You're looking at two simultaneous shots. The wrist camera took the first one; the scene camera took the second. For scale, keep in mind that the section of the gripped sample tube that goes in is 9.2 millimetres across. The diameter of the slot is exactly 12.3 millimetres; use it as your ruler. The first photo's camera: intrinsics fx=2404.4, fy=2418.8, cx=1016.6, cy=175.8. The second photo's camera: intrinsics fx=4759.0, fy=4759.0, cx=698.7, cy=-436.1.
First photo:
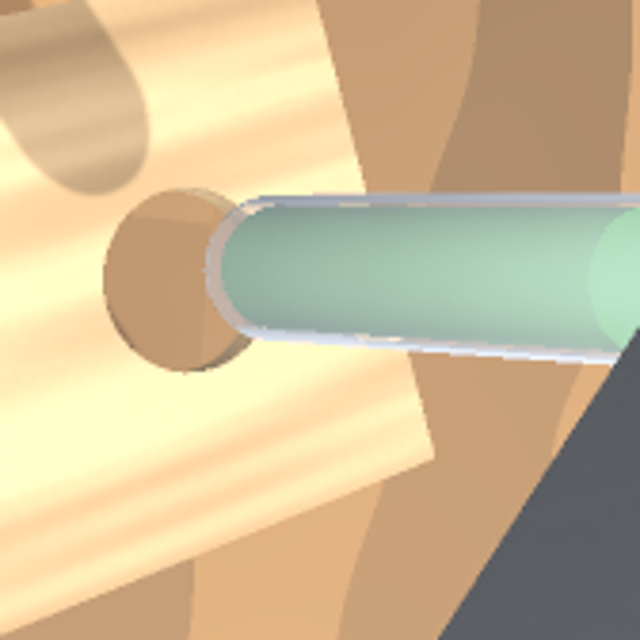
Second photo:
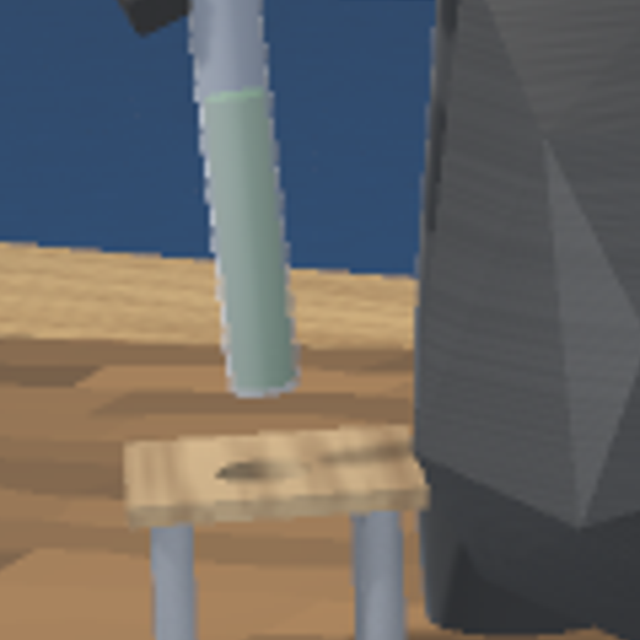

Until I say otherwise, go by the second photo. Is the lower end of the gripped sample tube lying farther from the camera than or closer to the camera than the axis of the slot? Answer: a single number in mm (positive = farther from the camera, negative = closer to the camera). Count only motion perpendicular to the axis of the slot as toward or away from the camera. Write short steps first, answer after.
The second photo: leading end at (265, 389), slot at (264, 470)
The first photo: leading end at (264, 267), slot at (190, 279)
Let g be the gap along the axis, d the offset away from the second photo's camera, and s the offset to the right in the second photo
s ≈ 0.5 mm
In the second photo it looks 10.1 mm out along the axis: 0.97 g + 0.23 d = 10.1
In the first photo it looks 4.5 mm out along the axis: 0.48 g - 0.86 d - 0.15 s = 4.5
Solving: g = 10.3 mm, d = 0.4 mm
Answer: 0.4
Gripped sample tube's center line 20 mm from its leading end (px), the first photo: (451, 273)
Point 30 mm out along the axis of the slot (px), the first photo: (452, 258)
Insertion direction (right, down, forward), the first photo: [-0.74, 0.07, 0.67]
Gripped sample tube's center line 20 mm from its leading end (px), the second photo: (248, 232)
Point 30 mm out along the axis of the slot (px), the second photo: (255, 234)
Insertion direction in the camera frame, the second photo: [0.04, 1.00, 0.04]
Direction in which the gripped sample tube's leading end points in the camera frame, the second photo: [0.10, 0.99, 0.05]
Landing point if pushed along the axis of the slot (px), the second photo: (268, 469)
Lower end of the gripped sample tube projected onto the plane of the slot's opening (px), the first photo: (182, 274)
